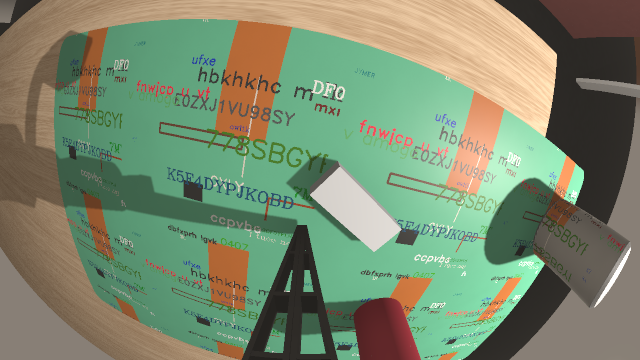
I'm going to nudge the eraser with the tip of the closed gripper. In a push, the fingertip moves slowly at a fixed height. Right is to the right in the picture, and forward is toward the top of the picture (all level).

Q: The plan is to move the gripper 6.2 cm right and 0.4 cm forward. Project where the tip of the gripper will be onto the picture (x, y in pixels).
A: [394, 225]

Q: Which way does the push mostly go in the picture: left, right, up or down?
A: right

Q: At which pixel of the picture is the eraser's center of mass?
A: [357, 209]

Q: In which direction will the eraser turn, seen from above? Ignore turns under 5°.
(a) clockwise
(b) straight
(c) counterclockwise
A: c
